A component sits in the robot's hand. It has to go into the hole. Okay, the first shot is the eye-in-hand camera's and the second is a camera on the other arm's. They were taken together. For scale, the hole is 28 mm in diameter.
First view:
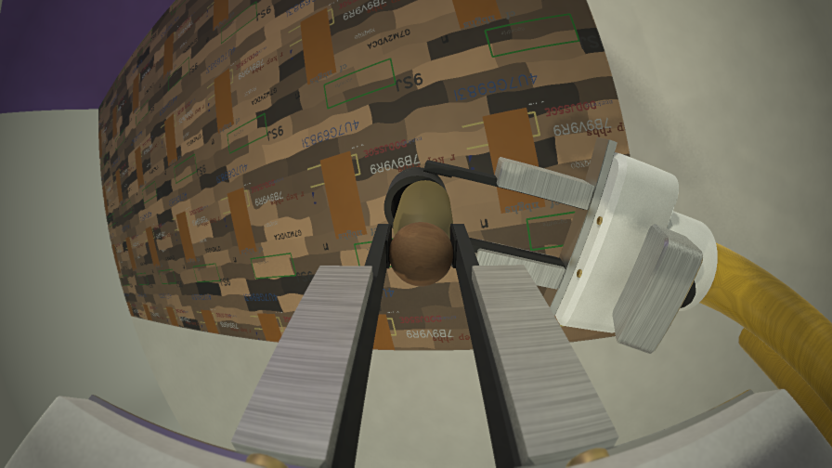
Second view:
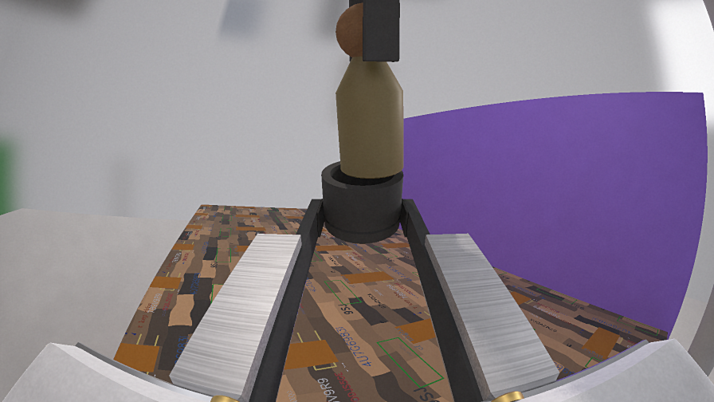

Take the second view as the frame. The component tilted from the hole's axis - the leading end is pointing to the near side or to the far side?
Near side

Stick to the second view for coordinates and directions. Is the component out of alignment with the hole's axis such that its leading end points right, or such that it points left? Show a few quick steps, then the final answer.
Leading end at (372, 167)
30 mm back along its center line: (369, 95)
If it were straight, that would be at (373, 95)
The difference has a component of 3.6 px left
At about 2.6 px/mm, that's 3.6 / 2.6 = 1.4 mm
Its rear end leans asin(1.4 / 30) = 3° that way, so its leading end points right
Answer: Right

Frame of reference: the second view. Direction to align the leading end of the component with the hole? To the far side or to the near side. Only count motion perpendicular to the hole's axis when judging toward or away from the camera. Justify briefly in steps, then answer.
The second view: leading end at (372, 167), hole at (362, 172)
The first view: leading end at (425, 204), hole at (417, 208)
Let g be the gap along the axis, d the offset away from the second view's camera, and s the offset to the right in the second view
s ≈ 4.1 mm
In the second view it looks 1.9 mm out along the axis: 0.93 g + 0.37 d - 0.01 s = 1.9
In the first view it looks 4.2 mm across the axis (right is positive): -0.98 d + 0.21 s = 4.2
Solving: g = 3.4 mm, d = -3.4 mm
Answer: Far side
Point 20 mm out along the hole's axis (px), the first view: (417, 221)
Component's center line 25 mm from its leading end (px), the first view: (423, 222)
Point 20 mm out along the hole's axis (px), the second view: (362, 126)
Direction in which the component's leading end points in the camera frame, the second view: [0.05, 0.91, 0.42]
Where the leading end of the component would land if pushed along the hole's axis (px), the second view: (371, 175)
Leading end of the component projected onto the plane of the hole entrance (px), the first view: (425, 202)

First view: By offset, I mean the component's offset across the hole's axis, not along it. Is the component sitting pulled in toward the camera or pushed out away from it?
Pulled in toward the camera, 3.1 mm.

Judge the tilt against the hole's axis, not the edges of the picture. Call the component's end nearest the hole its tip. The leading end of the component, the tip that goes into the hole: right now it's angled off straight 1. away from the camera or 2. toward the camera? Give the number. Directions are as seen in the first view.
2

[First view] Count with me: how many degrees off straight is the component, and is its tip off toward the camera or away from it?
2 degrees, toward the camera.
